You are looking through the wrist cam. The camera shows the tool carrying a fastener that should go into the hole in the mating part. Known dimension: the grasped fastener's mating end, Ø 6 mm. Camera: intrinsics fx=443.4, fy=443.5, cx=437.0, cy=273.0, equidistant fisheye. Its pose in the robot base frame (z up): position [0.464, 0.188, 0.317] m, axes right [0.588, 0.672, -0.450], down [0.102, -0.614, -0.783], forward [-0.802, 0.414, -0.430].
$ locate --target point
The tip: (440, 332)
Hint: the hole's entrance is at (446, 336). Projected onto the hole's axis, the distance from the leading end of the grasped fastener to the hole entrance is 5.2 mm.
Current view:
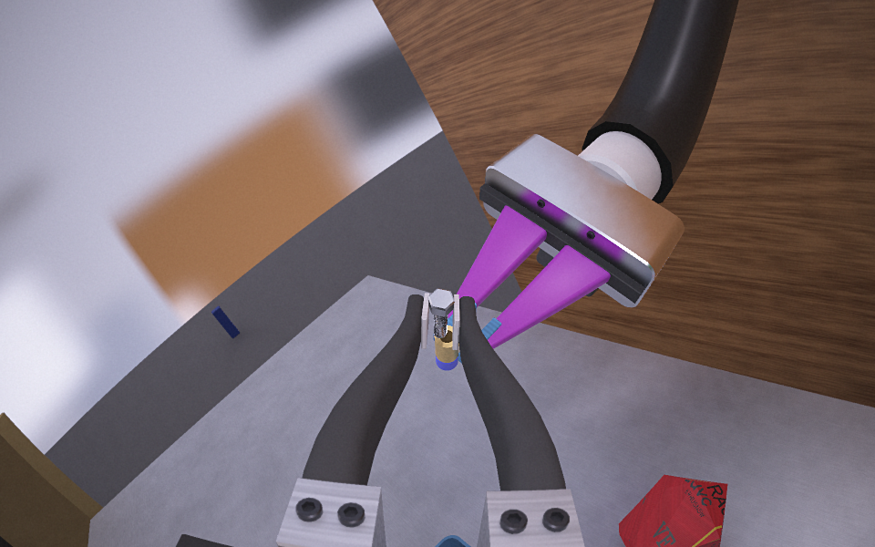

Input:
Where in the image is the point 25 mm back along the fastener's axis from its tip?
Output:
(441, 303)
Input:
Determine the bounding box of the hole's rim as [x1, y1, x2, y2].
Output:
[439, 330, 454, 342]
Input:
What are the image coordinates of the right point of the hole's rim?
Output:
(454, 336)
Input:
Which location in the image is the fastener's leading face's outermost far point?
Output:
(440, 326)
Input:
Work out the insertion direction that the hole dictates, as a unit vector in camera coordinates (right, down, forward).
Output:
[0.02, 0.57, 0.82]
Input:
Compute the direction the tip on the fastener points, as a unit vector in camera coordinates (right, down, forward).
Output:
[-0.01, 0.58, 0.81]
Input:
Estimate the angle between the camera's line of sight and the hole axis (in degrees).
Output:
27°
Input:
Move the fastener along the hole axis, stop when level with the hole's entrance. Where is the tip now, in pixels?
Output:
(440, 338)
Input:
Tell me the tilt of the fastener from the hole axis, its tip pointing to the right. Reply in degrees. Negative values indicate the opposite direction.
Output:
-2
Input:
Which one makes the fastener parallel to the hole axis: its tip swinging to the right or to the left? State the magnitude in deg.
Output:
right, 2°
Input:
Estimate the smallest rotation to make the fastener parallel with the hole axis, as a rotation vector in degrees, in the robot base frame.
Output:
[1, -1, -1]
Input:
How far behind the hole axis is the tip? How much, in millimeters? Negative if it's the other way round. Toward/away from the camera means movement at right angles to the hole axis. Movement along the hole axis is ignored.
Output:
-0.8
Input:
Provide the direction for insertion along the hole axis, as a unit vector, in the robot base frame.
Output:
[-0.59, 0.00, -0.81]
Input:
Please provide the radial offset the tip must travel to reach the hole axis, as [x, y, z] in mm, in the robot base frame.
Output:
[1.4, 2.6, -1.0]
